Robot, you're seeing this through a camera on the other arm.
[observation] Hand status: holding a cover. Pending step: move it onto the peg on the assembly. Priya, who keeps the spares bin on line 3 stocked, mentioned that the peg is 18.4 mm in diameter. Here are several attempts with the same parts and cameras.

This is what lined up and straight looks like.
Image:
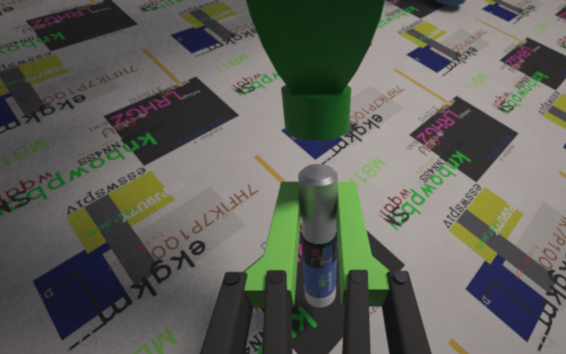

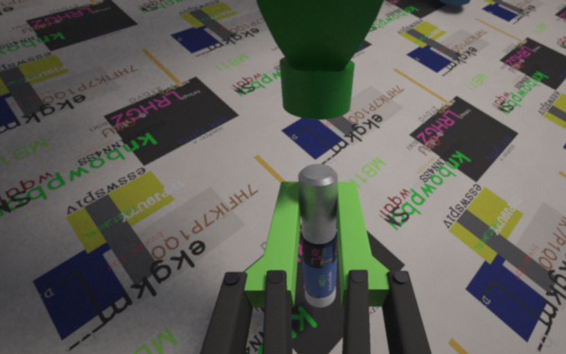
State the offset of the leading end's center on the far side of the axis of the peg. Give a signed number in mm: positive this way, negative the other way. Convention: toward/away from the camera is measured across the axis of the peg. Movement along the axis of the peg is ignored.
0.0

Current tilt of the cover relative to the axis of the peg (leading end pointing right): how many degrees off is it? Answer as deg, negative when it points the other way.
-2

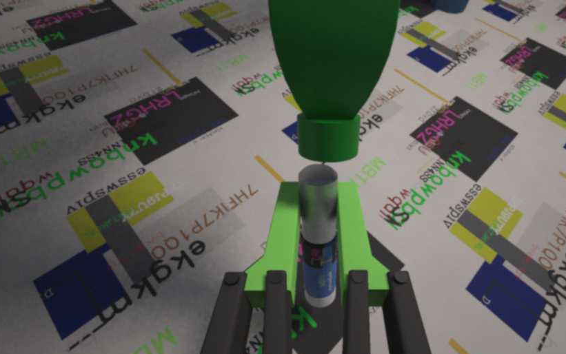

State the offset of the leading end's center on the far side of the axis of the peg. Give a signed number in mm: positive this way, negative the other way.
0.8

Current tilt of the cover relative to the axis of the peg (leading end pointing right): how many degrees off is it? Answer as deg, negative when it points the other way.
-1

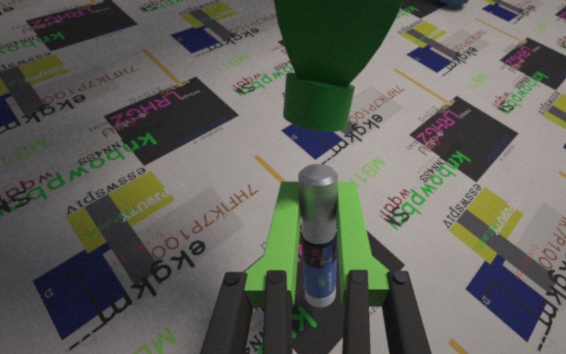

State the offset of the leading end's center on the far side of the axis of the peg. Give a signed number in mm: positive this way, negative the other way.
1.6

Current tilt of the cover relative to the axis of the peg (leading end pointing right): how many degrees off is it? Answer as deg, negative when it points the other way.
-10

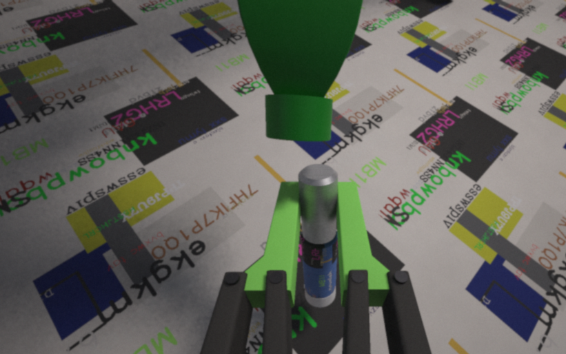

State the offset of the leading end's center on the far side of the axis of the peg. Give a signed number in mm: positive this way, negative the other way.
-2.3

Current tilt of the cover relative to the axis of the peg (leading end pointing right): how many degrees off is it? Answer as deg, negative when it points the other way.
-4
